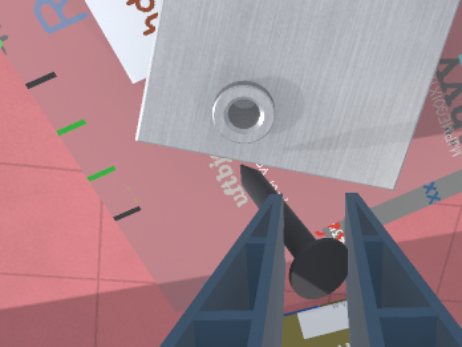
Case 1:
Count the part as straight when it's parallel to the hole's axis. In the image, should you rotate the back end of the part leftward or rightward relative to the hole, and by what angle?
Leftward, 19°
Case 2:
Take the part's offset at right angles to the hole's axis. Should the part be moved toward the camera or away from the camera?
toward the camera
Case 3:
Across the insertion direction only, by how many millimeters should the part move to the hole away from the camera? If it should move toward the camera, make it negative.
-12.6 mm
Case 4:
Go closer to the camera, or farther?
Closer.
